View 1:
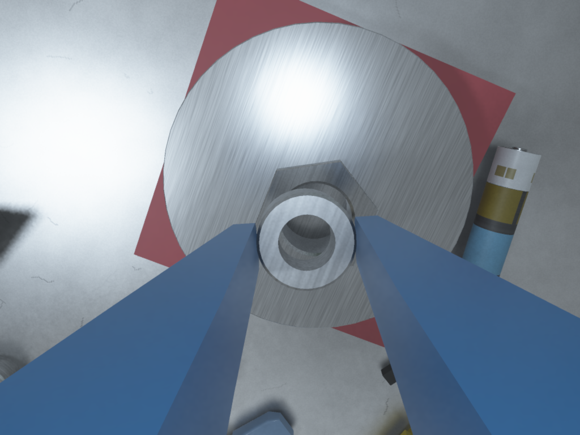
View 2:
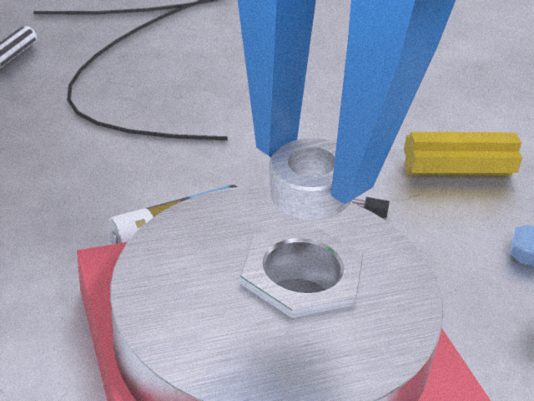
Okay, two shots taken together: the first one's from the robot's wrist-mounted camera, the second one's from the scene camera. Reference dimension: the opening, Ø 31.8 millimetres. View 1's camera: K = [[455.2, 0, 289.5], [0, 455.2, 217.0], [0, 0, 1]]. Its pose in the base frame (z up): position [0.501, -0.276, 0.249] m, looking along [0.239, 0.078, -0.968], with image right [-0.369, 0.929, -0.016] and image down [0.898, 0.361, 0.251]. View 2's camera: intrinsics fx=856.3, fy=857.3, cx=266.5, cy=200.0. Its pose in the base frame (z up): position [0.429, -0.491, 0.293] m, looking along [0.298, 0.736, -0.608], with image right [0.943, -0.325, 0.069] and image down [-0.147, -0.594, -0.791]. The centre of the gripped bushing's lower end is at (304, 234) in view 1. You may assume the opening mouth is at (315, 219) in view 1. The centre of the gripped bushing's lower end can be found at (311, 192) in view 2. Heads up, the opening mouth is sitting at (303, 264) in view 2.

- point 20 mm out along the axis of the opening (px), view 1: (317, 232)
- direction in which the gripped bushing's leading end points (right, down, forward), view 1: [-0.02, -0.15, 0.99]
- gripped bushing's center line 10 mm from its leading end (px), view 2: (311, 171)
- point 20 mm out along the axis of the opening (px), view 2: (308, 227)
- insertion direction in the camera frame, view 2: [-0.07, 0.79, 0.61]
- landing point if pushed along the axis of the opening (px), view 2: (301, 278)
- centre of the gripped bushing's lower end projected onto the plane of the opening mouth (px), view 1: (302, 205)
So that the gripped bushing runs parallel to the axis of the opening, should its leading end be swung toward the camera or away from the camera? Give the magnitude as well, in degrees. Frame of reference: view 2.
toward, 3 deg
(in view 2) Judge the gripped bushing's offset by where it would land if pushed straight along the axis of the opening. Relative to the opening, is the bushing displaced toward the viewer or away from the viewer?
Toward the viewer
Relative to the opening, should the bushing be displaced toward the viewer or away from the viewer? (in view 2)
Away from the viewer
